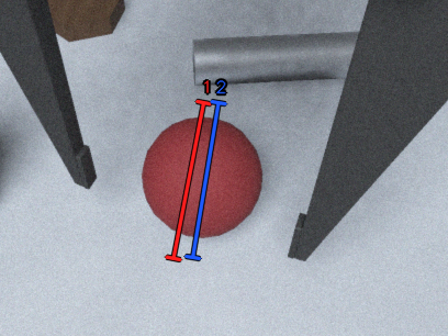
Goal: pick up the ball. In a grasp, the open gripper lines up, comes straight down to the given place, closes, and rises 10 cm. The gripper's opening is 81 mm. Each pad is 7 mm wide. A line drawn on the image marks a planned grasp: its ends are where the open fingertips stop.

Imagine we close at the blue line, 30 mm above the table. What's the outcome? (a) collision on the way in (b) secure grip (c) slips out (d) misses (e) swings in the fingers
b
